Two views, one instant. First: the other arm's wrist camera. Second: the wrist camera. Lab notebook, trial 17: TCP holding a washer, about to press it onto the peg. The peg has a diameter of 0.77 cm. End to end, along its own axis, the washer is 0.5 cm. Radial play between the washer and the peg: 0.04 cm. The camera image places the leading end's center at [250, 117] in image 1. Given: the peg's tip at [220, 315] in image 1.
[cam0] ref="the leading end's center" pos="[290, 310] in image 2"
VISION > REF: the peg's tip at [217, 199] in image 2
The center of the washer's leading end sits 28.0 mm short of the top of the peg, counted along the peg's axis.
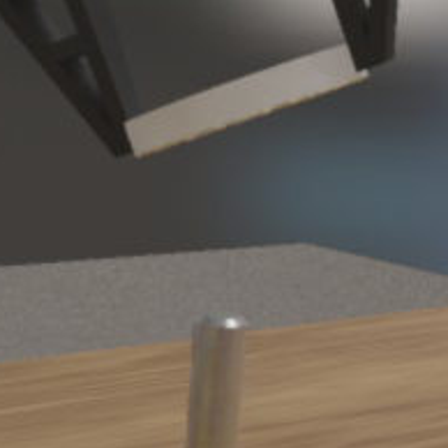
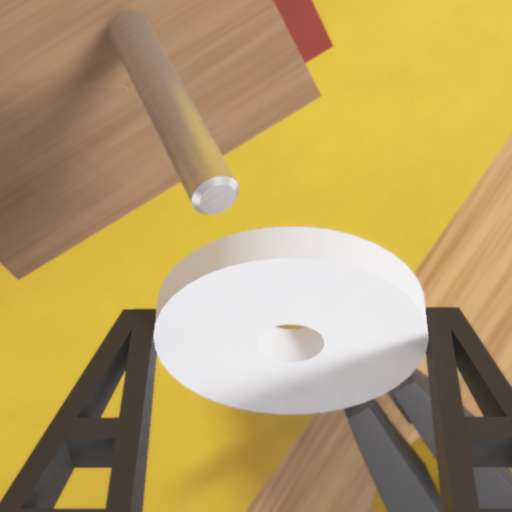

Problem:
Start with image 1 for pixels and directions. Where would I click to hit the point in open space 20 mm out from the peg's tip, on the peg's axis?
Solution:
[231, 176]
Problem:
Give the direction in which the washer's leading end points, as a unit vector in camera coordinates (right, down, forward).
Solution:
[0.32, 0.94, 0.13]
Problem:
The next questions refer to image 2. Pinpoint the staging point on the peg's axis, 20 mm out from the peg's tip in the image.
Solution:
[266, 292]
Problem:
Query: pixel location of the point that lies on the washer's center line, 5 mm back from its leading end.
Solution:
[290, 343]
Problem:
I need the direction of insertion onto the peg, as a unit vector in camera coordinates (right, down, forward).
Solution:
[-0.37, -0.59, 0.72]
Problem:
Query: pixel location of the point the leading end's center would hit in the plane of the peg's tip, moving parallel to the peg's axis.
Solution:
[218, 176]
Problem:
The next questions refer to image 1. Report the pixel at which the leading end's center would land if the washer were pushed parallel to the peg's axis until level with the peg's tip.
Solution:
[235, 310]
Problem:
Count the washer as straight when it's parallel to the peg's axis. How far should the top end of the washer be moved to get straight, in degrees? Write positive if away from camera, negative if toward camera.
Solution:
-4°
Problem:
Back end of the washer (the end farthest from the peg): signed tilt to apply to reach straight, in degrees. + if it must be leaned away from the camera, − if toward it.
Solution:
-4°
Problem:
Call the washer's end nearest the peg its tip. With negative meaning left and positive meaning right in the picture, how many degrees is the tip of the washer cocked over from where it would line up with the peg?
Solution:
22°
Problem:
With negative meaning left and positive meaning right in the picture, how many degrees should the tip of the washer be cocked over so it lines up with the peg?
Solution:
-22°
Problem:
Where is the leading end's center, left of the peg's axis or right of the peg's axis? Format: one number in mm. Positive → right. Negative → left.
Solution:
2.1
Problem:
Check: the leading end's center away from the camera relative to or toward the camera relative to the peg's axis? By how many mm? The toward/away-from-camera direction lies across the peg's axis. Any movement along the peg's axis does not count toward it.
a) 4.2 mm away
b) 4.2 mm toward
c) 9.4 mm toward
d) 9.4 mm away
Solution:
a
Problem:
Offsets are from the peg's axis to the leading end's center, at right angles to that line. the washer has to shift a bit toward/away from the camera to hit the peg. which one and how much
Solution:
toward, 4.2 mm
